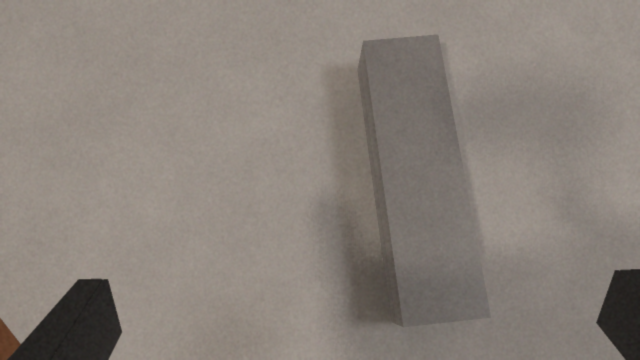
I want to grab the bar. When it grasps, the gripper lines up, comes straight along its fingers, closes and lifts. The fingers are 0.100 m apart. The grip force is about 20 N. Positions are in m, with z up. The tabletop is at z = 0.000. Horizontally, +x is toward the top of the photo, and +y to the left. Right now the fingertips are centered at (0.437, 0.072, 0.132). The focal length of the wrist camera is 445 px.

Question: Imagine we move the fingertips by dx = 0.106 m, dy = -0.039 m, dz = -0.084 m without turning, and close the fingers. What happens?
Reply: The fingers miss it, and close on air.

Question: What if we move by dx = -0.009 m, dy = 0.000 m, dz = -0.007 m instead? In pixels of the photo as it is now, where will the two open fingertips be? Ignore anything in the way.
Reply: (125, 350) and (589, 341)

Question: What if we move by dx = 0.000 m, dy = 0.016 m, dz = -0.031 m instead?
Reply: (106, 302) and (474, 295)

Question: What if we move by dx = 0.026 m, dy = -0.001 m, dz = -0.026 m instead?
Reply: (172, 203) and (533, 198)

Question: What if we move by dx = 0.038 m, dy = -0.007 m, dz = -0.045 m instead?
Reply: (210, 177) and (518, 173)

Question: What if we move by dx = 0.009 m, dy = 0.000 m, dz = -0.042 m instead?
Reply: (180, 271) and (511, 265)

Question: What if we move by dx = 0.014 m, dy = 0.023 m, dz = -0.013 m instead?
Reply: (46, 241) and (465, 234)
